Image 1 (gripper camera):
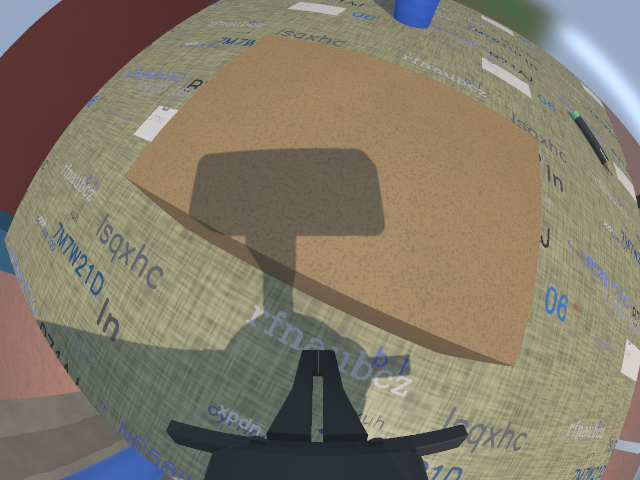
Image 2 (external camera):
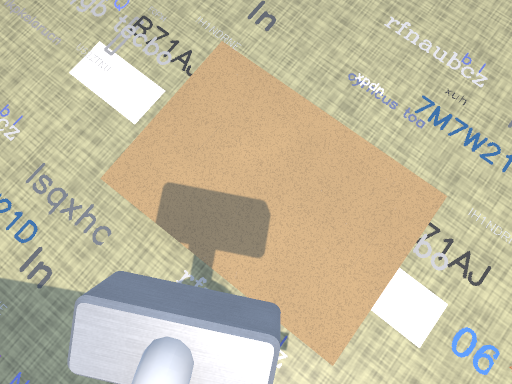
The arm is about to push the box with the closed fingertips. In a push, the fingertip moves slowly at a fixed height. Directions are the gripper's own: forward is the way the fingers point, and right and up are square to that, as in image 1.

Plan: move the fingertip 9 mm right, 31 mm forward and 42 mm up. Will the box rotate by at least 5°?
No.

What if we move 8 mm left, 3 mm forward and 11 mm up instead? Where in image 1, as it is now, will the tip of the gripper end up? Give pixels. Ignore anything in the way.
(300, 331)
